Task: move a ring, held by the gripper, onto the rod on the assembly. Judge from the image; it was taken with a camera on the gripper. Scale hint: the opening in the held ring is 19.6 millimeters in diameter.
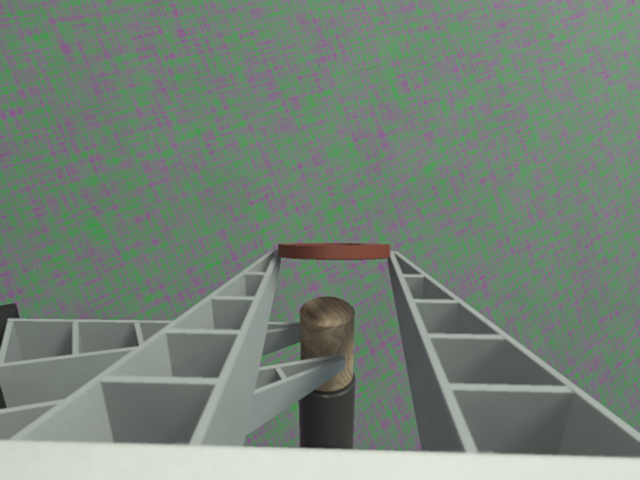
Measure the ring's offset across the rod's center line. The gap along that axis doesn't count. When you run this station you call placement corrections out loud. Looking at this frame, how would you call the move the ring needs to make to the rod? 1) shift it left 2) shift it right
1

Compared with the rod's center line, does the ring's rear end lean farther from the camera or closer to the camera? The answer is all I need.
Farther

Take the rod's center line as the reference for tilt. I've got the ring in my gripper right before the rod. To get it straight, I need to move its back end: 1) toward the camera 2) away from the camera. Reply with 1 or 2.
1

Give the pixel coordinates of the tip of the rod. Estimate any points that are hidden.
(327, 308)

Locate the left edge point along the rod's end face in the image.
(303, 307)

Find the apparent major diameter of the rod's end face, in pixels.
48 px

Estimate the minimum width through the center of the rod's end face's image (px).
24 px

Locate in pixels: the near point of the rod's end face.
(326, 321)

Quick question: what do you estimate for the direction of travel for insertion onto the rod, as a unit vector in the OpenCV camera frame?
[0.00, 0.93, 0.37]

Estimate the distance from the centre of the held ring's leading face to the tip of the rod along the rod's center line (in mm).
19 mm

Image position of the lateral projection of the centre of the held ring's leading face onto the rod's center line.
(327, 256)

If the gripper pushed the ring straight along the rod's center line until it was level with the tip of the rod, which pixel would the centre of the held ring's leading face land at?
(333, 308)

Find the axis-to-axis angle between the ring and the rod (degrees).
21°
